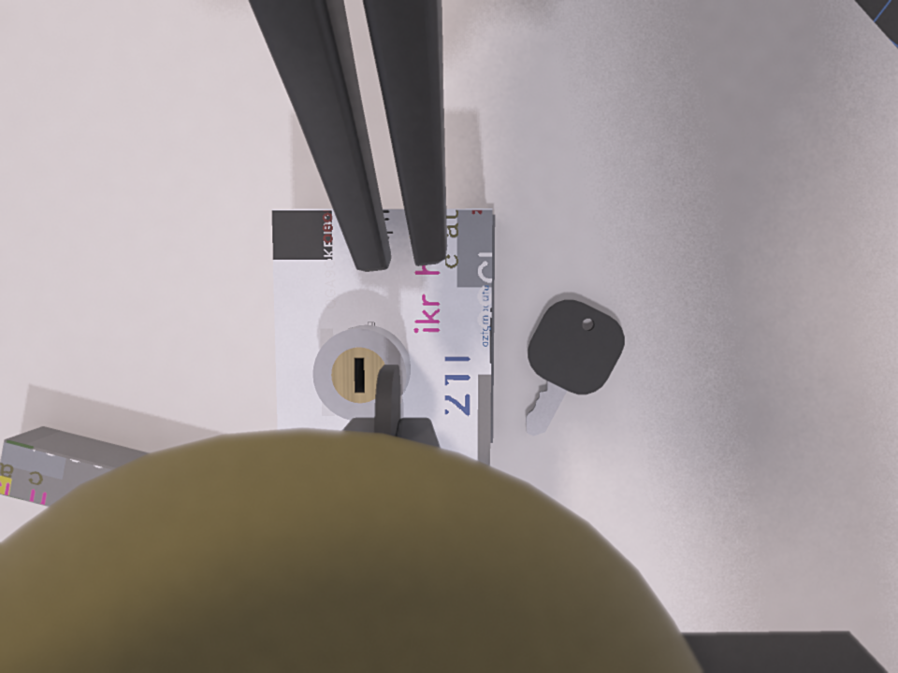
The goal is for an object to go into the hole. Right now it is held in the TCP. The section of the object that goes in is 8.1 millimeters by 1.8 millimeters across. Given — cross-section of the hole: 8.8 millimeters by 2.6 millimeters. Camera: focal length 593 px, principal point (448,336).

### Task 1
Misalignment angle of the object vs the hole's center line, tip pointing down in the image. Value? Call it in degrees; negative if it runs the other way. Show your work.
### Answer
Tip at (399,408)
20 mm back along its center line: (393,425)
If it were straight, that would be at (388,428)
The difference has a component of 3.4 px up in the image
At about 4.56 px/mm, that's 3.4 / 4.56 = 0.7 mm
Its tail end leans asin(0.7 / 20) = 2° that way, so its tip points down in the image
=> 2
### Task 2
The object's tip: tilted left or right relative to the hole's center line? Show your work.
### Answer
Tip at (399,408)
20 mm back along its center line: (393,425)
If it were straight, that would be at (388,428)
The difference has a component of 5.0 px right
At about 4.64 px/mm, that's 5.0 / 4.64 = 1.1 mm
Its tail end leans asin(1.1 / 20) = 3° that way, so its tip points left
=> Left
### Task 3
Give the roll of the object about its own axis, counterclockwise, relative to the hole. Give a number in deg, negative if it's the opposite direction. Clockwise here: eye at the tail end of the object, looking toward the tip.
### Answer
0
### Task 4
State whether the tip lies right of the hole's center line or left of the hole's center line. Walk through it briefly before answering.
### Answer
Tip at (399,408), hole at (359,375)
Gap along the axis ≈ 0.2 mm
Pushed straight in, it lands at (399,407)
Its miss has a component of 40.2 px right
Scale that way ≈ 4.01 px/mm
Offset = 40.2 / 4.01 = 10.0 mm
=> Right
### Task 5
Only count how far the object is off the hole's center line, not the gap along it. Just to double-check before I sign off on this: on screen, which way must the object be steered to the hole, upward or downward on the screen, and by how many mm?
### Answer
Upward, 8.1 mm
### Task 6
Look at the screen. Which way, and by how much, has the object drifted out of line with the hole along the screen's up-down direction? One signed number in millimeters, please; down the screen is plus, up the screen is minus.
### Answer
+8.1 mm
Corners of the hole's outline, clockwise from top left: (353,357), (364,357), (364,392), (354,392)
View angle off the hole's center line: 14 degrees
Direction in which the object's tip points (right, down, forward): [-0.02, -0.06, 1.00]
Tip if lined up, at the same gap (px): (359,375)
